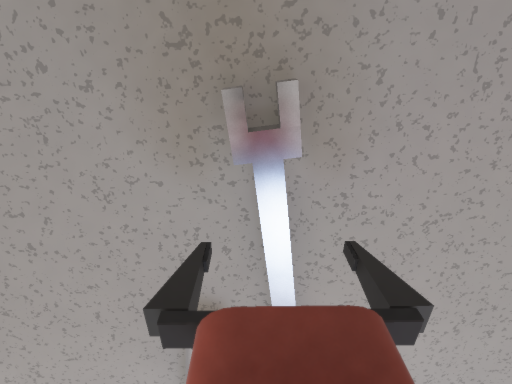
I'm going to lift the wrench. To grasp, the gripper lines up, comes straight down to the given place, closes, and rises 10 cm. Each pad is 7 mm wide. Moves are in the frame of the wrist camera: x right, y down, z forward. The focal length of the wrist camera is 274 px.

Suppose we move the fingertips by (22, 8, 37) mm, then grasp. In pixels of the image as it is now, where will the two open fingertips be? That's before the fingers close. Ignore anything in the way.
(253, 247) and (359, 246)

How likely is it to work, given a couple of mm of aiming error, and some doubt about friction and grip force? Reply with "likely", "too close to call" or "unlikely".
too close to call

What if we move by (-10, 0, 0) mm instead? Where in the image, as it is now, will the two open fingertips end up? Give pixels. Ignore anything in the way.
(192, 246) and (324, 245)

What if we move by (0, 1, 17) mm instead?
(216, 242) and (334, 241)
